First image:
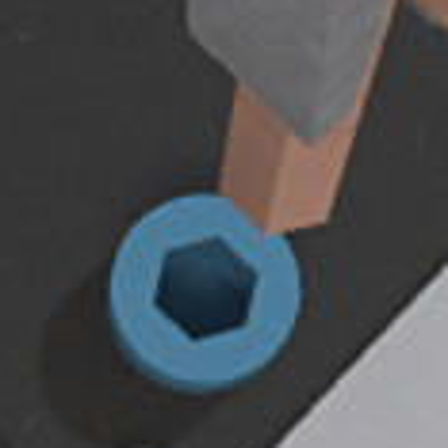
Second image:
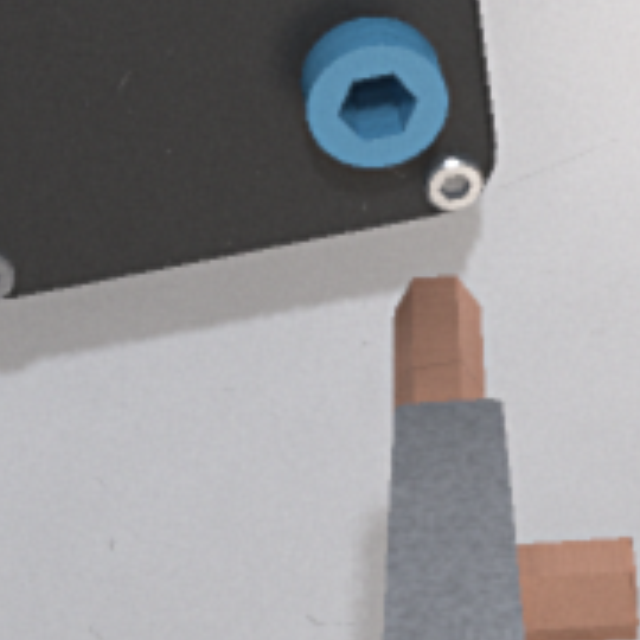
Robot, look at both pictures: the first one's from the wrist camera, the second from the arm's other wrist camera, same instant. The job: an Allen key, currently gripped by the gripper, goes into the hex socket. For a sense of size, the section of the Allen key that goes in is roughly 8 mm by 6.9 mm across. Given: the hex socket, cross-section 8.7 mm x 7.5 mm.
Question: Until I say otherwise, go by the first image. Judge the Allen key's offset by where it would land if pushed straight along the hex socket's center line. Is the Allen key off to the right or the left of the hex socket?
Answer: It's off to the right.
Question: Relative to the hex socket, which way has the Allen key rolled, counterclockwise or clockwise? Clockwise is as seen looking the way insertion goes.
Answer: Clockwise
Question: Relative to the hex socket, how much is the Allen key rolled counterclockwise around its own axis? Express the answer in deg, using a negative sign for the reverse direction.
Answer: -4
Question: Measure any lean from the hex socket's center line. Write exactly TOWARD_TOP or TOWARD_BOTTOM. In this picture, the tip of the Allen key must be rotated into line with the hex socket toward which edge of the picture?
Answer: TOWARD_TOP
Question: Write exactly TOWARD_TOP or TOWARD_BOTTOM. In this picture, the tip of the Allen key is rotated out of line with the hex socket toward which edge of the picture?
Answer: TOWARD_BOTTOM
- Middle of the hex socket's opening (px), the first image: (205, 288)
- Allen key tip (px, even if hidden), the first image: (280, 180)
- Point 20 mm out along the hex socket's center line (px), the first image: (234, 237)
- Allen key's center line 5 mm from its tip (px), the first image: (288, 148)
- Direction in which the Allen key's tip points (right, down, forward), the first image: [-0.02, 0.18, 0.98]
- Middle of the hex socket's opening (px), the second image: (377, 107)
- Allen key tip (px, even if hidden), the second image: (437, 305)
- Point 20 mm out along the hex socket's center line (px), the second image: (406, 216)
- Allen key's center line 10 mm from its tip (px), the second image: (438, 367)
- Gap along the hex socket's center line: 36.1 mm
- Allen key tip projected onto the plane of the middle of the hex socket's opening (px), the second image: (381, 98)
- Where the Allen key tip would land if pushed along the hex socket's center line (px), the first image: (219, 284)
